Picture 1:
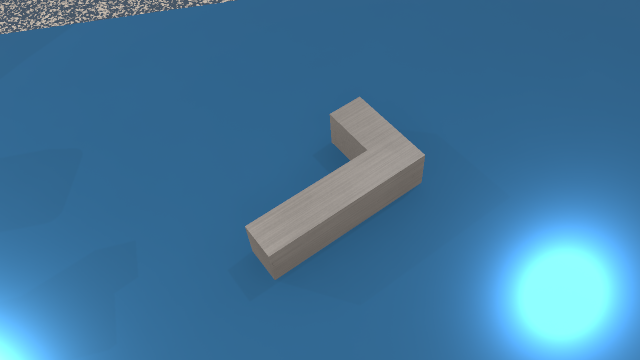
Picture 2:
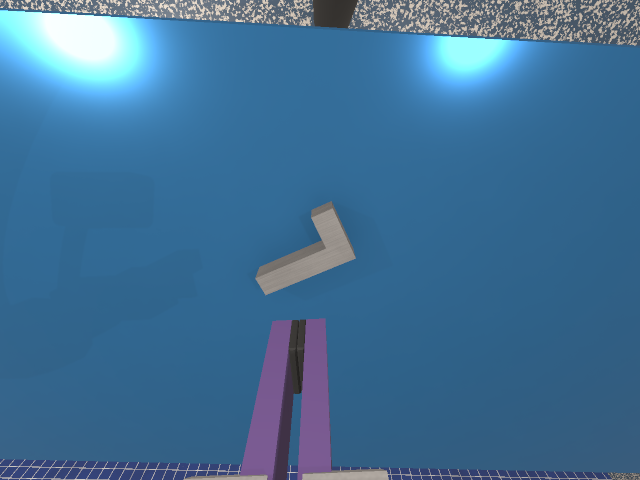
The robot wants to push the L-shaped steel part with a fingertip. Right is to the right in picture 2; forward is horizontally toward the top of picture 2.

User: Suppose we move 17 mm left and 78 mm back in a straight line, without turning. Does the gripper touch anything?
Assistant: No.
